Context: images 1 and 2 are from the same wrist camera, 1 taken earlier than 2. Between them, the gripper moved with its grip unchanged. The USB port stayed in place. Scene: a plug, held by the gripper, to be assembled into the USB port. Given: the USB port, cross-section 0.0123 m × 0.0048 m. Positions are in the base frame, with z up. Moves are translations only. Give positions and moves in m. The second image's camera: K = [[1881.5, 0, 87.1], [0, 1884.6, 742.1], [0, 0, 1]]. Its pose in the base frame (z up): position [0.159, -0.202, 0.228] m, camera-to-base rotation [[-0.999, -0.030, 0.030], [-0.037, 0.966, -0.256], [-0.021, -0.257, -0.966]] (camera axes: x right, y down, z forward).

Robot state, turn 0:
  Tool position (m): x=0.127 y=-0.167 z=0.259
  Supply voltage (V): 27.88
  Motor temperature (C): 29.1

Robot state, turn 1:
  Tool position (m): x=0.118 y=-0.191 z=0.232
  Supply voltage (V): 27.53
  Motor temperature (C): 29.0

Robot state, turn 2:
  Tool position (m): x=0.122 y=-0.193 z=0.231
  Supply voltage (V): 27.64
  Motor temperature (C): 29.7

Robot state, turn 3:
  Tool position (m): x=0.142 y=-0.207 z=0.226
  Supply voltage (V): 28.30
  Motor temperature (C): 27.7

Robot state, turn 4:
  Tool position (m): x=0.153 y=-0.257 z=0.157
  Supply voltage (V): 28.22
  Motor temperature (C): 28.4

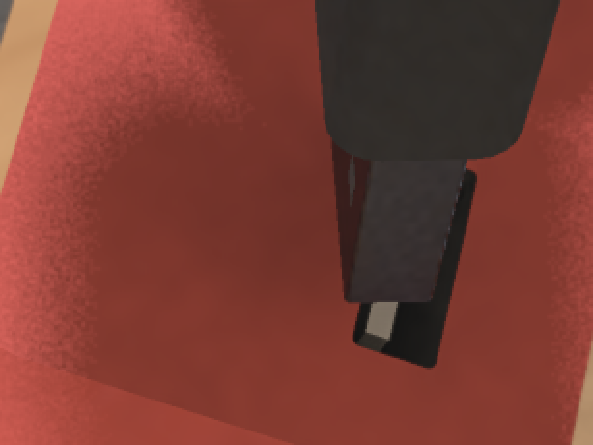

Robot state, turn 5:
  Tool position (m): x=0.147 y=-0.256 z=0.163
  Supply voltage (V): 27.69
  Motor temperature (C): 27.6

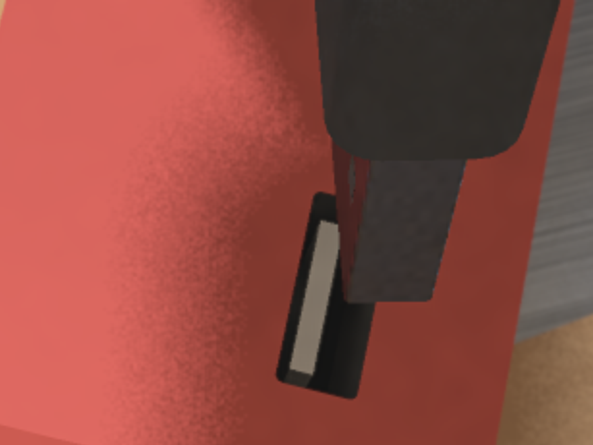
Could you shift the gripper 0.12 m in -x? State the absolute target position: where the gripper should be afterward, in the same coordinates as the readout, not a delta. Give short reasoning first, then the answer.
Now at x=0.147 y=-0.256 z=0.163
Move by x=-0.120 y=0.000 z=0.000
x: 0.147 - 0.120 = 0.027
y: -0.256 + 0.000 = -0.256
z: 0.163 + 0.000 = 0.163
So: x=0.027 y=-0.256 z=0.163
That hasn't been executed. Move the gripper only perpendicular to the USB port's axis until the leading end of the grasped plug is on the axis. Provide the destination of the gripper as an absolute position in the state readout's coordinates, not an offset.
x=0.147 y=-0.256 z=0.163
